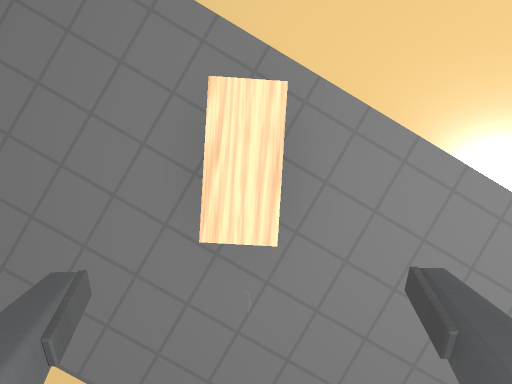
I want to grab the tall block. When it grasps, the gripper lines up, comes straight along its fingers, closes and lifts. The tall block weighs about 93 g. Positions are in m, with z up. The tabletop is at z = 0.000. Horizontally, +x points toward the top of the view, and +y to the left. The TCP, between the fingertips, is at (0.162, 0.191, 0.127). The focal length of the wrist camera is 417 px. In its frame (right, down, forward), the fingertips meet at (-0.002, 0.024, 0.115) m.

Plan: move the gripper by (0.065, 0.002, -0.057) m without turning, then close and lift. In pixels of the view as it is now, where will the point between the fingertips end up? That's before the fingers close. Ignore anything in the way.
(243, 87)

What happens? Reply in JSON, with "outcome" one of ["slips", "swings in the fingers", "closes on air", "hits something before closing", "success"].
{"outcome": "success"}

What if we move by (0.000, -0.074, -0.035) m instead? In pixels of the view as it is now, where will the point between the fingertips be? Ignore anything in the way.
(450, 254)

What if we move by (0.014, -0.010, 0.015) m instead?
(294, 236)

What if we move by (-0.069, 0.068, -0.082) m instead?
(101, 383)

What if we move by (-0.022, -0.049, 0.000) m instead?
(424, 356)

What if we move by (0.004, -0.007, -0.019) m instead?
(270, 253)

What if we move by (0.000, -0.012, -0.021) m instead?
(286, 264)

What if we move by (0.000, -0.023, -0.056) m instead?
(302, 245)

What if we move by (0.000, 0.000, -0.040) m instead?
(247, 253)
